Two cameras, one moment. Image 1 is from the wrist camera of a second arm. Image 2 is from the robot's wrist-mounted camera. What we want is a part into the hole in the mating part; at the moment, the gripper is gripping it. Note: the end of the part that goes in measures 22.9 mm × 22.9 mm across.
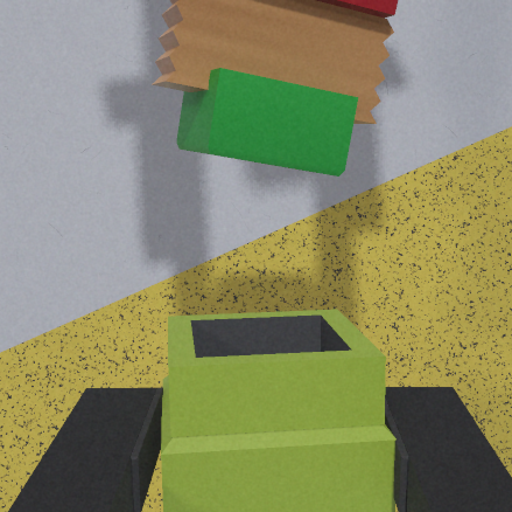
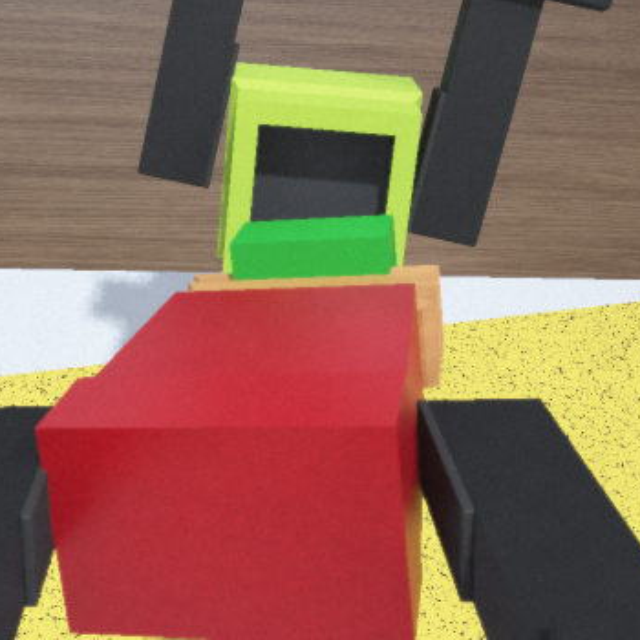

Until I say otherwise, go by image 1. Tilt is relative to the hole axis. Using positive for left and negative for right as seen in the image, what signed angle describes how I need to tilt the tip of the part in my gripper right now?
-10.5°
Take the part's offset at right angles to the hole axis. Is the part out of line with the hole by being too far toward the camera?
No
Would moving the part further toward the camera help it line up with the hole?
Yes
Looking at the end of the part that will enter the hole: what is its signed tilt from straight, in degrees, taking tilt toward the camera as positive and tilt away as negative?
1.6°
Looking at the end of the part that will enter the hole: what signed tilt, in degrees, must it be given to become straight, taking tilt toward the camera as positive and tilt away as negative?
-1.6°
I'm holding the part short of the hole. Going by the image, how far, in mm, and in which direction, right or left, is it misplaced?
1.2 mm, left
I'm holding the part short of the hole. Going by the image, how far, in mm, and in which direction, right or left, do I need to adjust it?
1.2 mm, right
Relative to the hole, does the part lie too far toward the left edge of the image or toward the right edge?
It lies too far toward the left edge.
